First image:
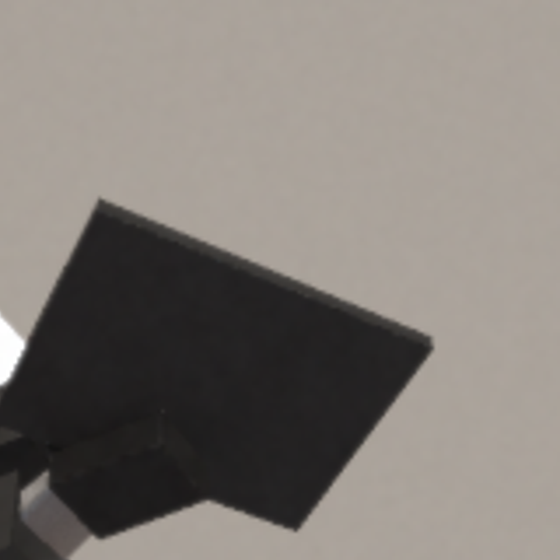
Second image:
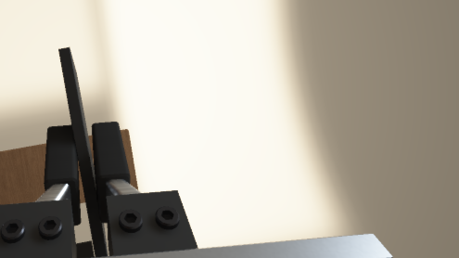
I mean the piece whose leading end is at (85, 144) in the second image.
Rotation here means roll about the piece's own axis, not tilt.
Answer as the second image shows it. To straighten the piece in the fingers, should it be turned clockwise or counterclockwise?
Clockwise
